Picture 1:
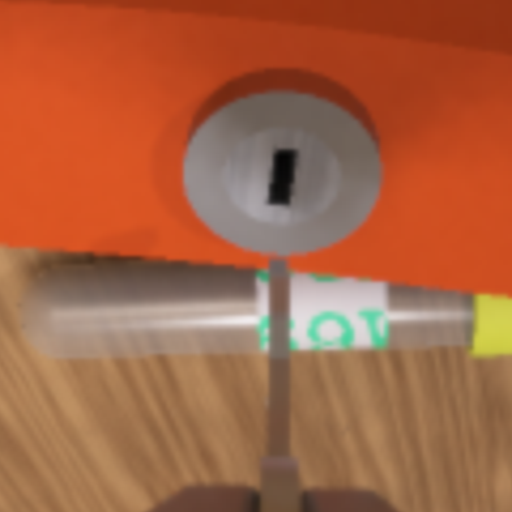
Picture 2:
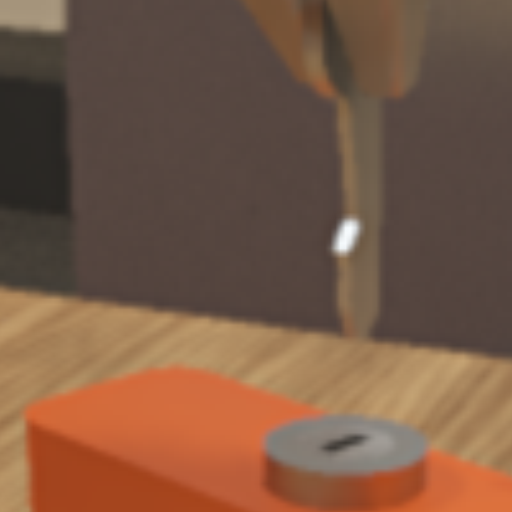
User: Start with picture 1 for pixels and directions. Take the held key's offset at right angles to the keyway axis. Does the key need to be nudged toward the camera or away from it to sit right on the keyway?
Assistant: Toward it
